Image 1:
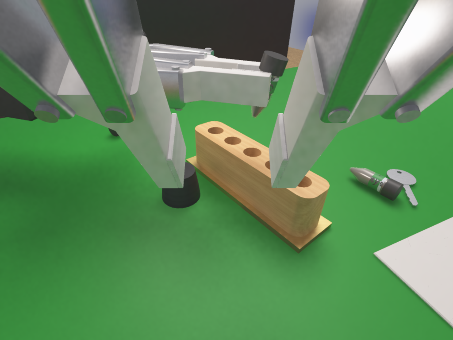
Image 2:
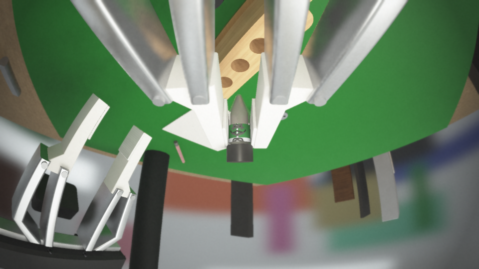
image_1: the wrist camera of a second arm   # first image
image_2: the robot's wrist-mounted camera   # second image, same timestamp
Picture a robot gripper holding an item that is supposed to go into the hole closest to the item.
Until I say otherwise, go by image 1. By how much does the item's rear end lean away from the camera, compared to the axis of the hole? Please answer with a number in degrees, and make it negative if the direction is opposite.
-1
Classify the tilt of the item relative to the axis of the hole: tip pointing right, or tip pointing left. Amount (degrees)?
left, 14 degrees
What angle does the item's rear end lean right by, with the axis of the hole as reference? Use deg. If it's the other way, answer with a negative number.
14
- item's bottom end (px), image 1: x=254, y=116
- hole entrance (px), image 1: x=252, y=152
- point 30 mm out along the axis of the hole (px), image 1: x=255, y=114
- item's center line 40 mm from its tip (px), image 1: x=275, y=57
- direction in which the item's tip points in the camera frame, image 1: [-0.26, 0.77, 0.58]
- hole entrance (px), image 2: x=240, y=65
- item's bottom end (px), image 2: x=238, y=95
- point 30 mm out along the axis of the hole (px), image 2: x=240, y=98
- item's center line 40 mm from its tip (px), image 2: x=239, y=159
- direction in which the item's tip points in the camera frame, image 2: [-0.02, -0.98, 0.20]
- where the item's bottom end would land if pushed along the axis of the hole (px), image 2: x=238, y=64
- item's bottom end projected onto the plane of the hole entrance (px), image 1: x=250, y=152
